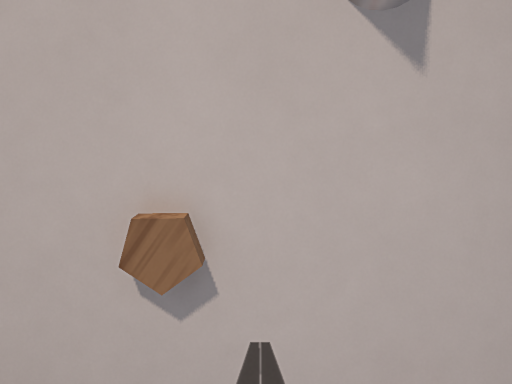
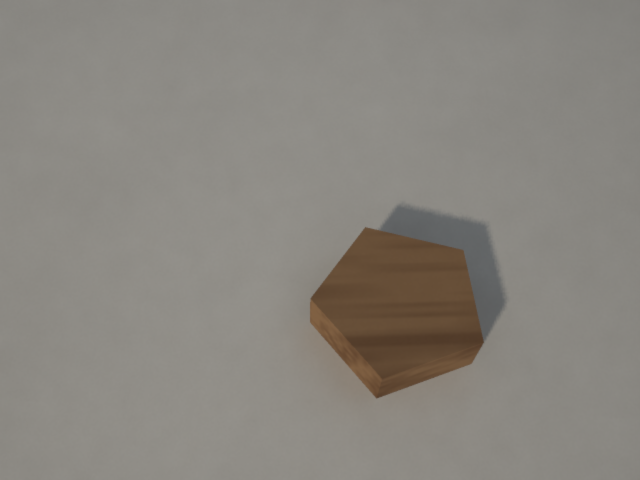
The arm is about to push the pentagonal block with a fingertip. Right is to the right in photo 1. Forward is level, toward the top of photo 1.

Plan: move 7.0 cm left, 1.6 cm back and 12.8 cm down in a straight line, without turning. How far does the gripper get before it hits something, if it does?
About 12.4 cm
